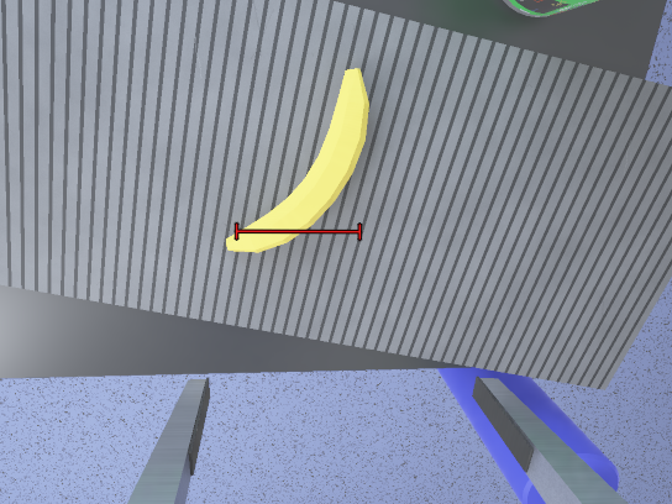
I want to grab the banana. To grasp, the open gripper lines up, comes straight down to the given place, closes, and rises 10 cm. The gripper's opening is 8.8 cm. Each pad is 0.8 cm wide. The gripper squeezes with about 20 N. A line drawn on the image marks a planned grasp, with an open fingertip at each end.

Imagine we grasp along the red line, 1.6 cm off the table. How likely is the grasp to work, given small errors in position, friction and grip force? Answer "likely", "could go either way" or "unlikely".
unlikely
